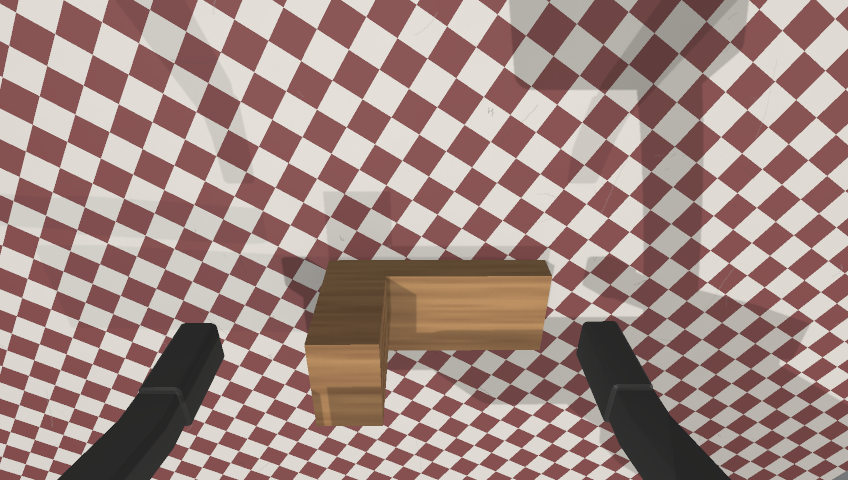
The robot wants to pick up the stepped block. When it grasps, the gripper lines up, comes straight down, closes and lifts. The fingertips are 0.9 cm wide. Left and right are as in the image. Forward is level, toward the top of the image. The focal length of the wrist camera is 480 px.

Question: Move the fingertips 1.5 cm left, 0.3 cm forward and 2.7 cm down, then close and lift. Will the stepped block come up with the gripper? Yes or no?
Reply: No

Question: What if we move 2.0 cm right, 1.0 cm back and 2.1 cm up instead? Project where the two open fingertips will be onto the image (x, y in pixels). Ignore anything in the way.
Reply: [281, 433] and [679, 430]
